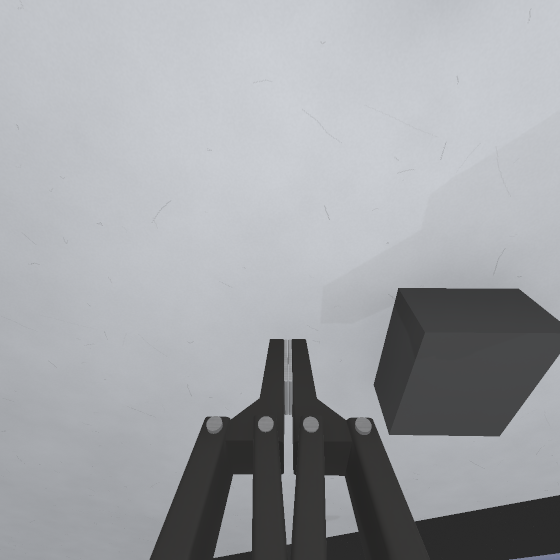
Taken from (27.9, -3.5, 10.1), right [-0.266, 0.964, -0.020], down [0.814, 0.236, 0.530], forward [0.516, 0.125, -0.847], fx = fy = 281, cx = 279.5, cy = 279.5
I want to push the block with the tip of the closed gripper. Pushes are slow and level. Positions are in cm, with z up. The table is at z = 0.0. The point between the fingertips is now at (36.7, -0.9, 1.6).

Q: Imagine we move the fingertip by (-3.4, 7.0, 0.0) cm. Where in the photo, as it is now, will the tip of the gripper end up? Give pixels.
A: (482, 334)

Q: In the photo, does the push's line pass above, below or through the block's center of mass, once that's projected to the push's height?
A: Above it

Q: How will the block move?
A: It slides, and turns clockwise by about 35° (seen from above).

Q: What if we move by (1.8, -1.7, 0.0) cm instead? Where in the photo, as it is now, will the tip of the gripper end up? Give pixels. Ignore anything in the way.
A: (240, 375)

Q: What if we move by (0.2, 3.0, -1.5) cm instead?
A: (345, 349)

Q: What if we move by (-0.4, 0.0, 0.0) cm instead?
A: (290, 350)
